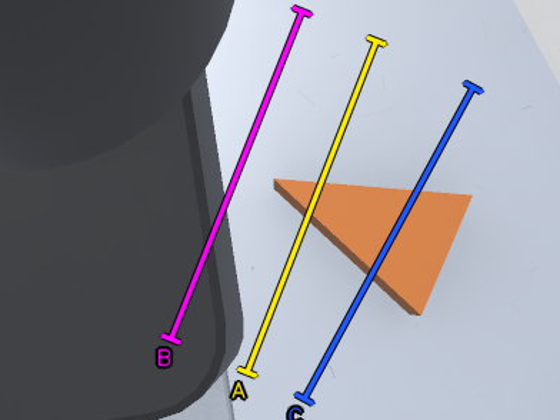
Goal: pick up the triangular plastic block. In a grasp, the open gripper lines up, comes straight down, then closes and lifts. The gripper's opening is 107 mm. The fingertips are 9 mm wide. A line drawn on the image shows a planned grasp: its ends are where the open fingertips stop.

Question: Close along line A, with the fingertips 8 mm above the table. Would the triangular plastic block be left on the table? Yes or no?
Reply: No
